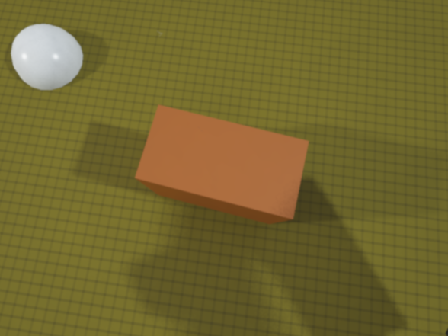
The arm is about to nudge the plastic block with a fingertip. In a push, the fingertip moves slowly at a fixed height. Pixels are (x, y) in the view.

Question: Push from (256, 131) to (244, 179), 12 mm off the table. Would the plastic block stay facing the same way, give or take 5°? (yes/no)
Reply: no
